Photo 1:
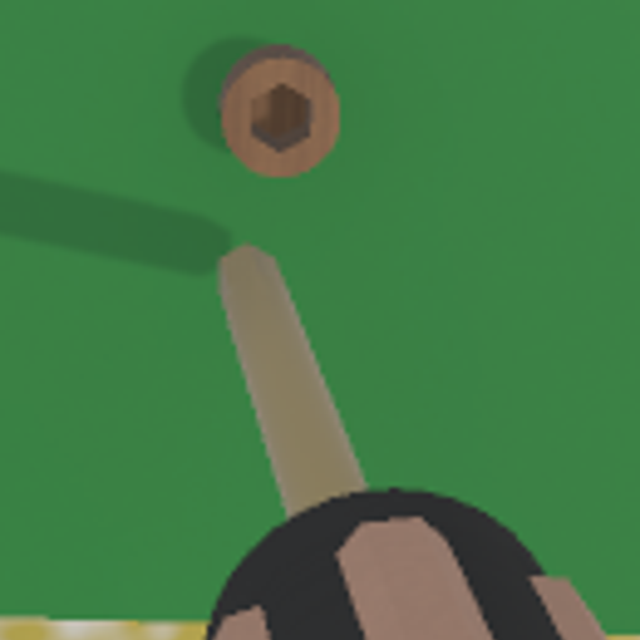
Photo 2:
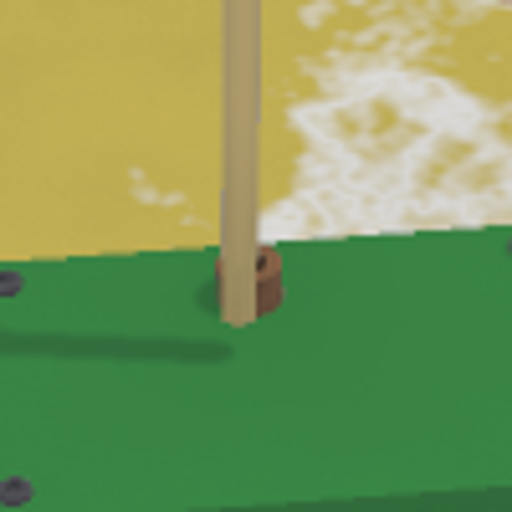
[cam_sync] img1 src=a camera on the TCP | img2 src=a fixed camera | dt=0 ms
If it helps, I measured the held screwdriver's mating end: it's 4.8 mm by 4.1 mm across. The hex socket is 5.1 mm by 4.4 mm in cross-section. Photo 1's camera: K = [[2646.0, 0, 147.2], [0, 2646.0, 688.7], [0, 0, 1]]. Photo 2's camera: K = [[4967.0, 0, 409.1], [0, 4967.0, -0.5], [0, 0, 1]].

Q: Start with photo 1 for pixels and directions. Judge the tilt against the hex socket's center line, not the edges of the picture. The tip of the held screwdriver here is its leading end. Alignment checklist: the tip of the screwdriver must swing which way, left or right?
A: right
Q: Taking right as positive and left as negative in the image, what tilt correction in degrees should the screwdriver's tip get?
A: 3°
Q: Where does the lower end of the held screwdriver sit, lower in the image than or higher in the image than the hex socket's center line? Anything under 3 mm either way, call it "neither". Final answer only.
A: Lower
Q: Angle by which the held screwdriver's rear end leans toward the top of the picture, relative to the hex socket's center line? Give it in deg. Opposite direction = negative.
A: 0
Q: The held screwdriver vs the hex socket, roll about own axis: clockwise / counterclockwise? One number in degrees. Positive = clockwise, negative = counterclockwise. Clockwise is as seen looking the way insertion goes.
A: 0
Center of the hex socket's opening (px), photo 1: [281, 118]
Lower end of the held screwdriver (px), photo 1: [246, 273]
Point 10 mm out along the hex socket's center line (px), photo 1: [287, 144]
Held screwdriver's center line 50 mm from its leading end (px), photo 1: [320, 481]
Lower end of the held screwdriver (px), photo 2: [238, 317]
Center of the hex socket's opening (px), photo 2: [248, 262]
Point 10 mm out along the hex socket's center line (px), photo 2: [245, 202]
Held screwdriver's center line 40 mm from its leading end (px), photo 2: [241, 64]
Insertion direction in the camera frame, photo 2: [0.02, 0.82, 0.57]
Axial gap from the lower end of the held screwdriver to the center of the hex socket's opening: 0 mm
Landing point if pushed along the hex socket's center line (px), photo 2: [238, 318]
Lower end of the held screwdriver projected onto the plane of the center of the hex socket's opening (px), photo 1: [246, 272]
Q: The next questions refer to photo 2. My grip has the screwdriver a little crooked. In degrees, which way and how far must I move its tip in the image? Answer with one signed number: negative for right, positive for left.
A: -3°
